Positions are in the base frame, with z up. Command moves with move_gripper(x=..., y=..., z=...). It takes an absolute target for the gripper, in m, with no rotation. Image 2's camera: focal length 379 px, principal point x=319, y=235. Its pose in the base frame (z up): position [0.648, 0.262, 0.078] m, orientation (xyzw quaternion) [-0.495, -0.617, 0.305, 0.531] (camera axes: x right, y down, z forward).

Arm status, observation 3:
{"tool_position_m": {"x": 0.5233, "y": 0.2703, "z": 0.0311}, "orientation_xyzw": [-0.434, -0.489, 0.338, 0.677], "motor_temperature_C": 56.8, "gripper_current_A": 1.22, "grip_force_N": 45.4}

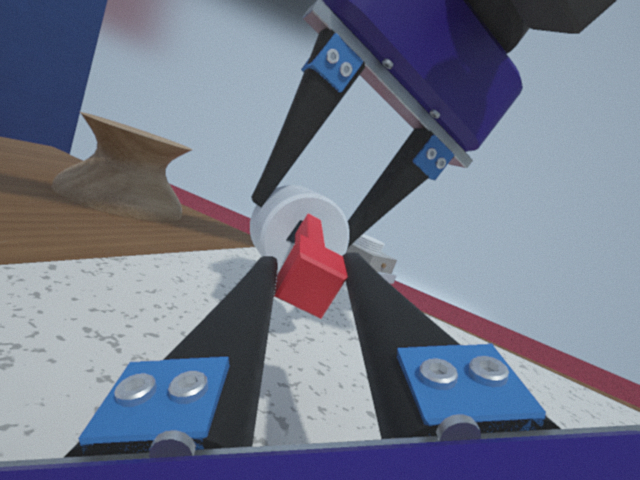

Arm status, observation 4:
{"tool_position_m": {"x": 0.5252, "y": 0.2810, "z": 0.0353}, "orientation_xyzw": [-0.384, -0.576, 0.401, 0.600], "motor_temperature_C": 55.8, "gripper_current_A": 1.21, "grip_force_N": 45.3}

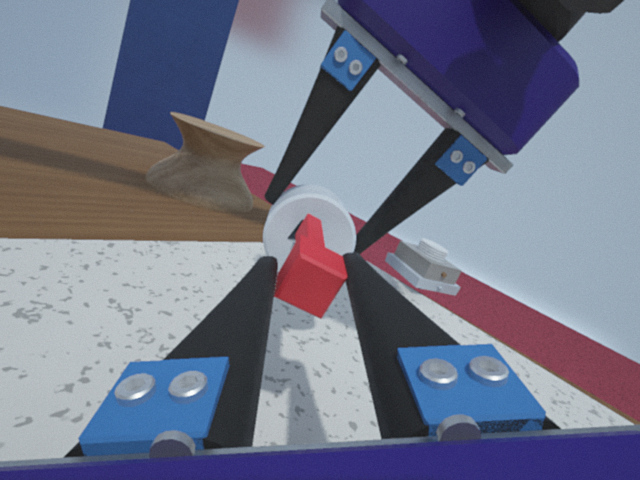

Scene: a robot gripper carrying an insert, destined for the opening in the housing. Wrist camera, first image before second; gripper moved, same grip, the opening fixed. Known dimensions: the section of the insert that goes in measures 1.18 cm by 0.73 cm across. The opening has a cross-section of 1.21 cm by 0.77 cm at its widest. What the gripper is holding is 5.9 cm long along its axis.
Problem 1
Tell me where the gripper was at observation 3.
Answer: {"x": 0.5233, "y": 0.2703, "z": 0.0311}
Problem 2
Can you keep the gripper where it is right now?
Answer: move_gripper(x=0.5252, y=0.2810, z=0.0353)
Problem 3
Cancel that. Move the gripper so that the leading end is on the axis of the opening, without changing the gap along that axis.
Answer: move_gripper(x=0.5252, y=0.2793, z=0.0306)
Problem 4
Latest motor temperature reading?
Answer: 55.8 C
